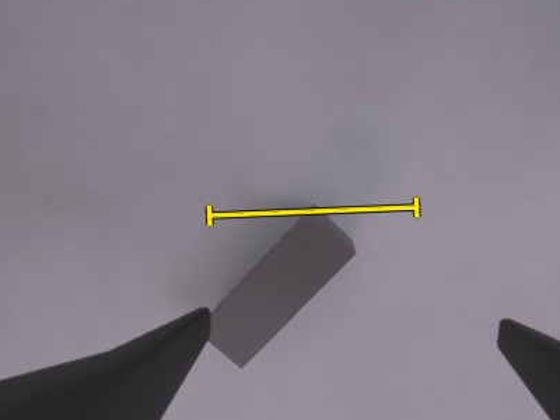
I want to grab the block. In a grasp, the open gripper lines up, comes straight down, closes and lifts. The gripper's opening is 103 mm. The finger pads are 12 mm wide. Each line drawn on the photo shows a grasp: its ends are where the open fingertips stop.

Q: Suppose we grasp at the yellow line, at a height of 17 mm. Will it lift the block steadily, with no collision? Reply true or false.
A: false
